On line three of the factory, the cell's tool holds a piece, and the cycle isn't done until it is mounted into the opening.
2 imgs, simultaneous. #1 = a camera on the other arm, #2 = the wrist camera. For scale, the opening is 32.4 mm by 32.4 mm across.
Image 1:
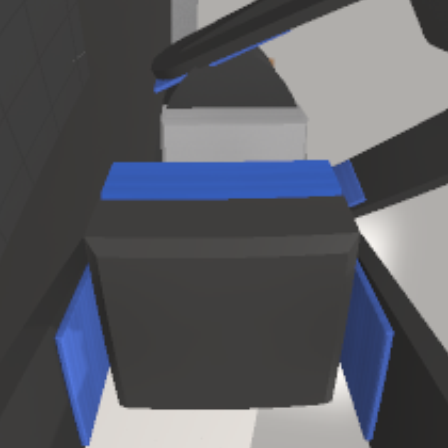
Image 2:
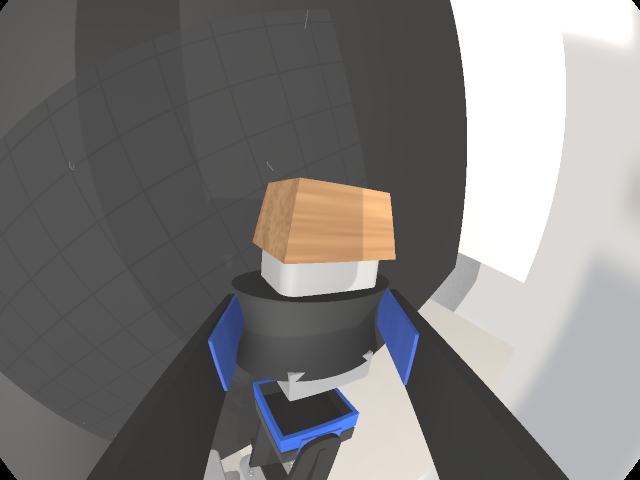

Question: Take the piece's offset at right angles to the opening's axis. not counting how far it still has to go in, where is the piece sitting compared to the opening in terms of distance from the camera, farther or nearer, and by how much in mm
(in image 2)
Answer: nearer, 2 mm
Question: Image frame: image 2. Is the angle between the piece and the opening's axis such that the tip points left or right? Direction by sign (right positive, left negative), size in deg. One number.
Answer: -0.8
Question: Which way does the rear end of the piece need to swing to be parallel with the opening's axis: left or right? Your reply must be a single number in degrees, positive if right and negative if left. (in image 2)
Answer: -0.8
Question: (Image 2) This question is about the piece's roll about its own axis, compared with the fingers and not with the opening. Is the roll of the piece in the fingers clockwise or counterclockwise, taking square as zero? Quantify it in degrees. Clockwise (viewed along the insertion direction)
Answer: counterclockwise, 27.5°
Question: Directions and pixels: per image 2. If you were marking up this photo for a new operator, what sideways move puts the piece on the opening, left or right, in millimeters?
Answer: Left, 2 mm
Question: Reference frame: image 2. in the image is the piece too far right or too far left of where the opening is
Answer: too far right
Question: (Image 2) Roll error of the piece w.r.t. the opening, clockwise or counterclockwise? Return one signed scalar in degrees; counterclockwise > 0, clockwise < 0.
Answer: 1.3
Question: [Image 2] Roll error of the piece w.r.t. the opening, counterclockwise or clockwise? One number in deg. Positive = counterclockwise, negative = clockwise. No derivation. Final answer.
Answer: 1.3
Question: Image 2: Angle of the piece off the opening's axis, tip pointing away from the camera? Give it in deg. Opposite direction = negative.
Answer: -3.9
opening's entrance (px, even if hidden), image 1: (222, 250)
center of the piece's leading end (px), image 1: (234, 188)
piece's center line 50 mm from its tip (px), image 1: (221, 116)
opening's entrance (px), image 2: (303, 399)
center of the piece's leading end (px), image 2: (309, 366)
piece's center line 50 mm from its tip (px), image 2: (322, 240)
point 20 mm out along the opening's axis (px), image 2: (305, 368)
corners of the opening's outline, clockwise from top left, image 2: (258, 384), (318, 370), (353, 411), (283, 436)
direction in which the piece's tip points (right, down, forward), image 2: [-0.09, 0.99, 0.11]
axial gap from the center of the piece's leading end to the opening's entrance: 24 mm
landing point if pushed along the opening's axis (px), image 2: (306, 403)
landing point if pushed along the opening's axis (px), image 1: (238, 251)
